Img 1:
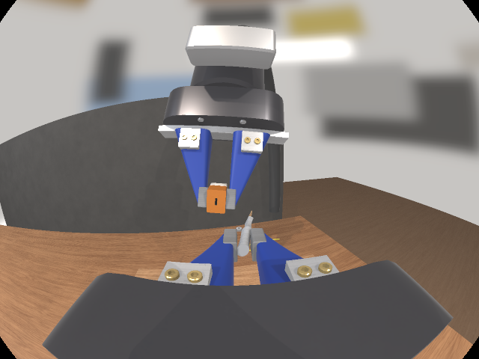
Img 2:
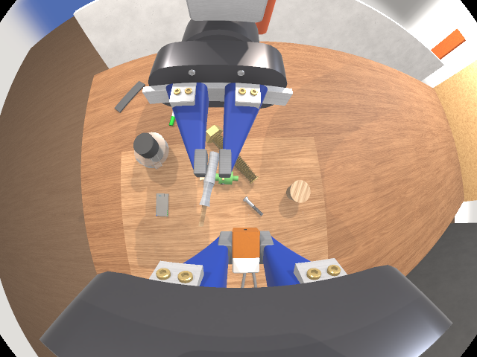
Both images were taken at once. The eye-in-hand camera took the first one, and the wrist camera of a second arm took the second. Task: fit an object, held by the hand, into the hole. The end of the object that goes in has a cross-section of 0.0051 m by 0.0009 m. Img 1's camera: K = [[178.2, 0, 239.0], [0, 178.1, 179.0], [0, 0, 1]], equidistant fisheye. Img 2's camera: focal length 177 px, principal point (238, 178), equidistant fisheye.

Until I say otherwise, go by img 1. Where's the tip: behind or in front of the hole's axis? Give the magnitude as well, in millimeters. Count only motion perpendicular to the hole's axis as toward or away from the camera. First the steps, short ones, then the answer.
Img 1: tip at (250, 213), hole at (216, 201)
Img 2: tip at (200, 226), hole at (245, 229)
Let g be the gap along the axis, d the offset away from img 1's camera, and s the offset to the right in img 1
s ≈ 27.7 mm
In img 1 it looks 0.7 mm out along the axis: 0.34 g + 0.9 d - 0.27 s = 0.7
In img 2 it looks 1.4 mm out along the axis: 0.99 g + 0.14 d - 0.01 s = 1.4
Solving: g = 0.4 mm, d = 8.9 mm
Answer: behind, 8.9 mm
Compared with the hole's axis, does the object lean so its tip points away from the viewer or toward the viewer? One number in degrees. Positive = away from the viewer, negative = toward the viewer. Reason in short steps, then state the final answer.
If it were straight, the object would be seen about 23° from end-on
It's seen about 26° from end-on
Its back end leans 26 - 23 = 3° away from the viewer, so its tip points toward the viewer
Answer: -3
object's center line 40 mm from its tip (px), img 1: (244, 241)
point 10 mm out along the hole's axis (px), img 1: (214, 206)
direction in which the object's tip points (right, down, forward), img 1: [0.15, -0.25, 0.96]
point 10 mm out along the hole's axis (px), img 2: (245, 212)
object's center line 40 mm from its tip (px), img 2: (212, 166)
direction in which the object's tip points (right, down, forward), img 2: [-0.17, 0.96, -0.21]
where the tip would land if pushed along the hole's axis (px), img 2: (200, 227)
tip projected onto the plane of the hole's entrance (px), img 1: (250, 213)
